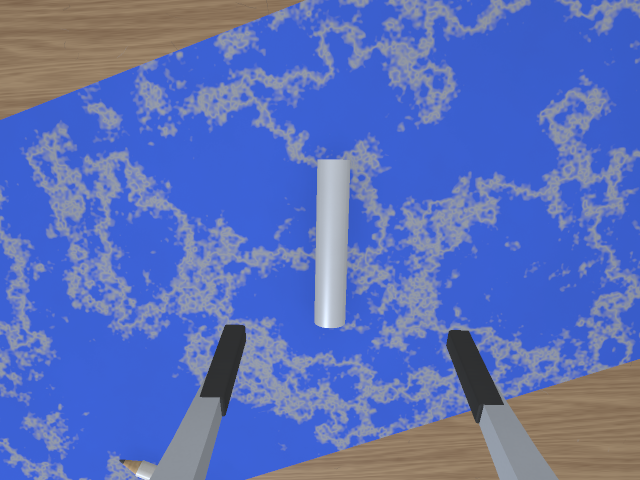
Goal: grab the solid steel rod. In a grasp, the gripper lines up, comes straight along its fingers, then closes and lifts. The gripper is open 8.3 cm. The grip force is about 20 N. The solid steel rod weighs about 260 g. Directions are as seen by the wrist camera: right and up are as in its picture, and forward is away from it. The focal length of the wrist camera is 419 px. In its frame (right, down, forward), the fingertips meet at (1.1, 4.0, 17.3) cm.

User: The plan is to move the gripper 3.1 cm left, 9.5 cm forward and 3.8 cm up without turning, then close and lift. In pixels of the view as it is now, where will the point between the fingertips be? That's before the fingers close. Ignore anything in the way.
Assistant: (288, 242)

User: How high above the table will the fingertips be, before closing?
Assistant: 0.8 cm

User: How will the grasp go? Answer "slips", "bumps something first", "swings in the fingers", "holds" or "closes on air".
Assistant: holds
